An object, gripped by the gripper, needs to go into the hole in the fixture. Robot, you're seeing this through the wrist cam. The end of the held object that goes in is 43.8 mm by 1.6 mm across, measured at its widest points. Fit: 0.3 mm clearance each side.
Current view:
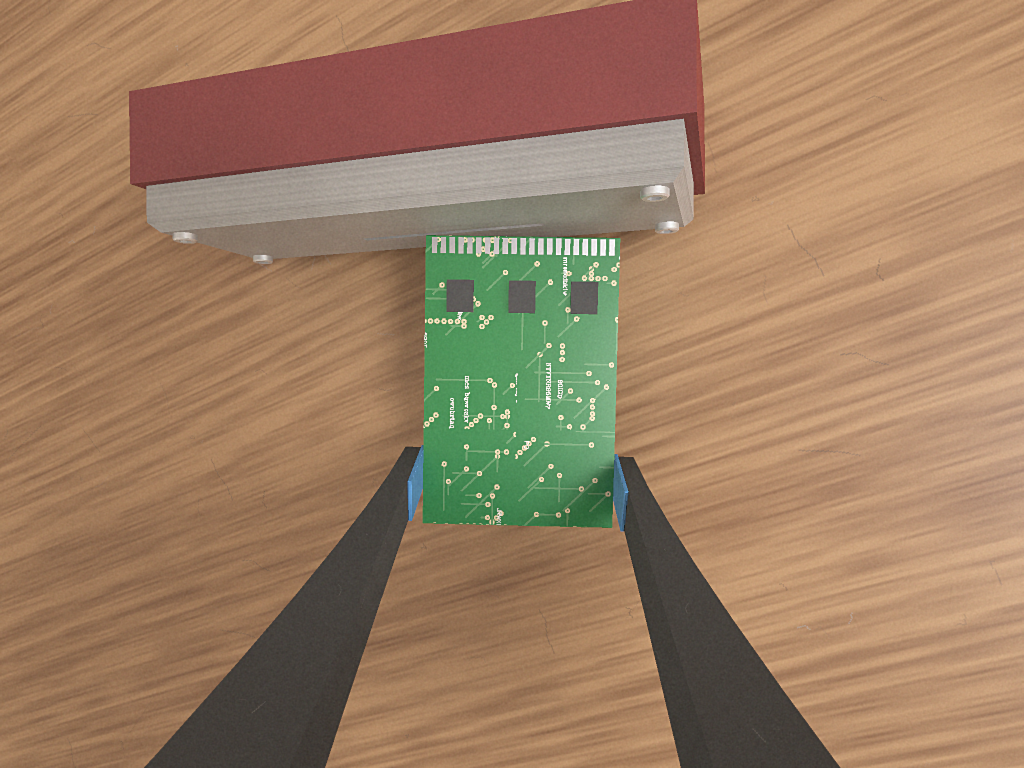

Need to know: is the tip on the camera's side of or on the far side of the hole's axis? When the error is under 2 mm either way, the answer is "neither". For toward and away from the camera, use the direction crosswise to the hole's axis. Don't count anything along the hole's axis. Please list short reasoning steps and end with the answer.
Tip at (522, 237), hole at (450, 232)
Gap along the axis ≈ 1.7 mm
Pushed straight in, it lands at (522, 229)
Its miss has a component of 2.8 px towards the camera
Scale that way ≈ 1.03 px/mm
Offset = 2.8 / 1.03 = 2.7 mm
=> camera's side

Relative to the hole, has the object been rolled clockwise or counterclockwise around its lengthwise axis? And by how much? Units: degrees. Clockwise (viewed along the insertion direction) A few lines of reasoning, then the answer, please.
Across its tip, its midline runs from (427, 235) to (618, 238)
Matched to the hole, that would run from (435, 240) to (618, 233)
So it's rolled about 16° clockwise
=> 16° clockwise

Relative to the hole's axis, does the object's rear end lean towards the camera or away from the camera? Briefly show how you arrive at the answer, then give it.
Tip at (522, 237)
50 mm back along its center line: (518, 456)
If it were straight, that would be at (524, 457)
The difference has a component of 1.1 px away from the camera
At about 0.48 px/mm, that's 1.1 / 0.48 = 2.3 mm
Its rear end leans asin(2.3 / 50) = 3° that way, so its tip points towards the camera
=> away

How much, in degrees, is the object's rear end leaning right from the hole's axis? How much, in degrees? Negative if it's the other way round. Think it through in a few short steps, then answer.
Tip at (522, 237)
50 mm back along its center line: (518, 456)
If it were straight, that would be at (524, 457)
The difference has a component of 5.5 px left
At about 4.36 px/mm, that's 5.5 / 4.36 = 1.3 mm
Its rear end leans asin(1.3 / 50) = 1° that way, so its tip points right
=> -1

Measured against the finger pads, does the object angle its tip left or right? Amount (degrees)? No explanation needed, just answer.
1° left

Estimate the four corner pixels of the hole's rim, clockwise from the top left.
(362, 238), (542, 223), (545, 225), (366, 240)

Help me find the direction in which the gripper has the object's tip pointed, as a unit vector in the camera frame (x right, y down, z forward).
[0.02, -1.00, -0.06]

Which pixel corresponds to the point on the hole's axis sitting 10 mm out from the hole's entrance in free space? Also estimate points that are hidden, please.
(450, 275)

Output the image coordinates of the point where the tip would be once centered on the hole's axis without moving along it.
(450, 239)
